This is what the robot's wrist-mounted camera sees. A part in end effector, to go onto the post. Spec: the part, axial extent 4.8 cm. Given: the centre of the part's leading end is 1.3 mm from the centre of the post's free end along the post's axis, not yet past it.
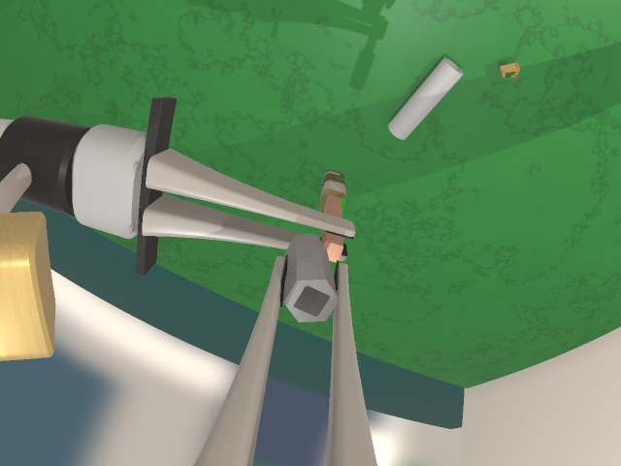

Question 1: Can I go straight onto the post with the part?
Not yet. Swing the part's rear end 7° left and 4° away from the camera, pivoting on its leading end. Roll it 14° counterclockwise, as seen from its rear end. Move the part 12.2 mm right. Then guide it straight on.
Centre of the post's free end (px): [331, 252]
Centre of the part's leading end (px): [306, 250]
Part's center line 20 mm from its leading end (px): [308, 268]
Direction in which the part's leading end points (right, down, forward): [-0.05, -0.33, 0.94]
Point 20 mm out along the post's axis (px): [331, 272]
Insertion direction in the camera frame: [0.07, -0.39, 0.92]
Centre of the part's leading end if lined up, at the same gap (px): [331, 253]
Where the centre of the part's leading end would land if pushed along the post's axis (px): [306, 249]
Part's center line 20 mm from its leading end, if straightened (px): [302, 271]
